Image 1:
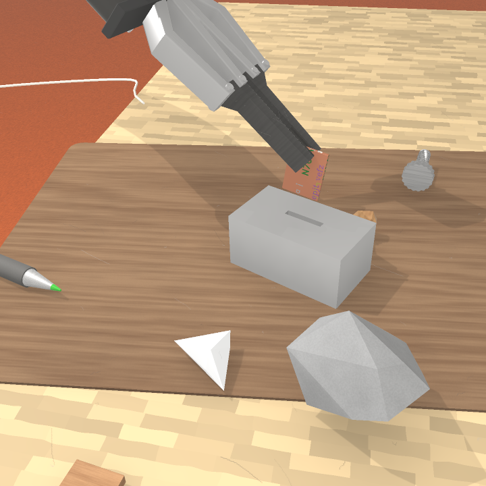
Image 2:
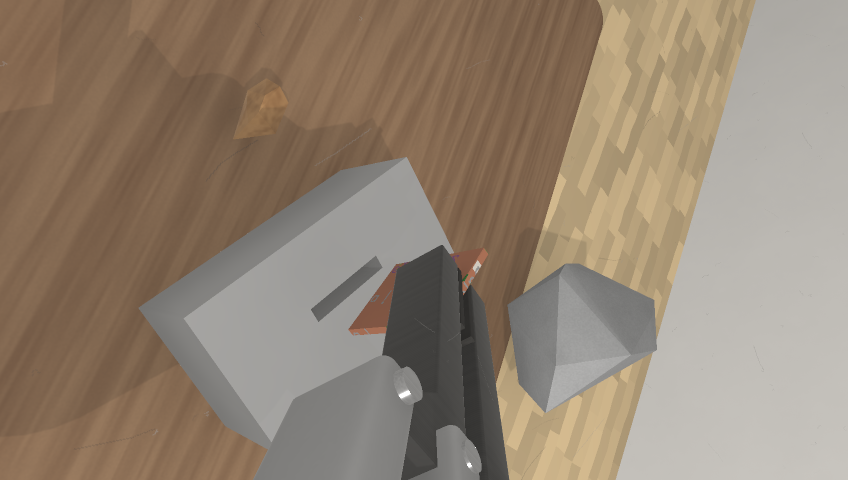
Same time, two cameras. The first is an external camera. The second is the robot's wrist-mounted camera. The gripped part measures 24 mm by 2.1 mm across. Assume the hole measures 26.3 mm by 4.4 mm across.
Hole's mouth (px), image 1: (303, 218)
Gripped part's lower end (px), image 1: (300, 194)
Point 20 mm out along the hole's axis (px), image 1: (305, 191)
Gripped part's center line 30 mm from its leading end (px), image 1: (309, 151)
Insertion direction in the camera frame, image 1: [0.02, 0.80, 0.60]
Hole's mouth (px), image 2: (348, 287)
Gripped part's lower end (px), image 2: (375, 298)
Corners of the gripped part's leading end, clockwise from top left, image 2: (395, 264), (399, 269), (352, 335), (347, 329)
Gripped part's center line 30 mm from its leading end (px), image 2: (458, 287)
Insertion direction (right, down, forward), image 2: [-0.64, 0.02, 0.76]
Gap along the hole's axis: 17.0 mm
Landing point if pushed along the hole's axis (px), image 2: (340, 295)
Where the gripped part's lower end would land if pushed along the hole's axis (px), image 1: (299, 216)

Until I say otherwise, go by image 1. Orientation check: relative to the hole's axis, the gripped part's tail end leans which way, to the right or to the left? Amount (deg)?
Right, 8.6°

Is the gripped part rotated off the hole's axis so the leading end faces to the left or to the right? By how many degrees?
Left, 8.6°

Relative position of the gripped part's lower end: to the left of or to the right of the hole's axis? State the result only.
Left

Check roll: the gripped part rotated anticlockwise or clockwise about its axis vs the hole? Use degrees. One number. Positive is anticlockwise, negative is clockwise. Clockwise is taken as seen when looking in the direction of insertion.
8.7

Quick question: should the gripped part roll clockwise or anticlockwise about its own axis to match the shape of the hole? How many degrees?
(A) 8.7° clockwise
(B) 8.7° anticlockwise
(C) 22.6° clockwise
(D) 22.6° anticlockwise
A

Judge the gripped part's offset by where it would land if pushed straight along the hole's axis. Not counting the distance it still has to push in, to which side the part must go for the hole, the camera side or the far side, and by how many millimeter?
To the camera side, 1.6 mm.
